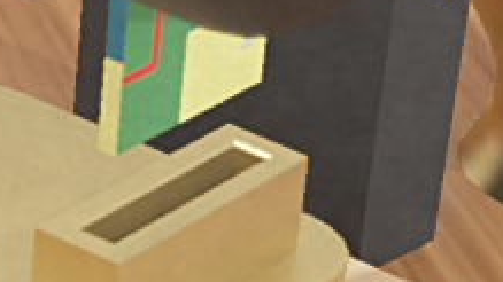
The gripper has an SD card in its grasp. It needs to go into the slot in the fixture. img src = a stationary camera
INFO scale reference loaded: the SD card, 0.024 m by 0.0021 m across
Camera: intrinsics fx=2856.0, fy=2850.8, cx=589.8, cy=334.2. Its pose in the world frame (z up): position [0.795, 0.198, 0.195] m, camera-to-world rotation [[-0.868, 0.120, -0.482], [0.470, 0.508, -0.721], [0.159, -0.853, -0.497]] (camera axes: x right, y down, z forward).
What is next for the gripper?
It's lined up and straight, so push it straight in.
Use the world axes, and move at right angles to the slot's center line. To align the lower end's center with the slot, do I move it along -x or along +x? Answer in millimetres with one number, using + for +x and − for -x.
-0.3
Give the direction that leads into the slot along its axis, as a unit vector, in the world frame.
[0.00, 0.00, -1.00]
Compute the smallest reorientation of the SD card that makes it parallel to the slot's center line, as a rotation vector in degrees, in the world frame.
[0, 0, 0]
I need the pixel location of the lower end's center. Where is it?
(181,115)
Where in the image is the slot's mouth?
(176,190)
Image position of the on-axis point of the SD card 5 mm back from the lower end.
(185,70)
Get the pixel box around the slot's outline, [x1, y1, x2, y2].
[78, 142, 268, 242]
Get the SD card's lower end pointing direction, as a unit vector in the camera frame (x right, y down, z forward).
[-0.16, 0.85, 0.50]
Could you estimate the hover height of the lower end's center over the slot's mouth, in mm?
8.6
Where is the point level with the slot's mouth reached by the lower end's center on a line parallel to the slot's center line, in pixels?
(174,191)
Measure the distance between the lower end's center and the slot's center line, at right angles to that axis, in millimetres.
0.4
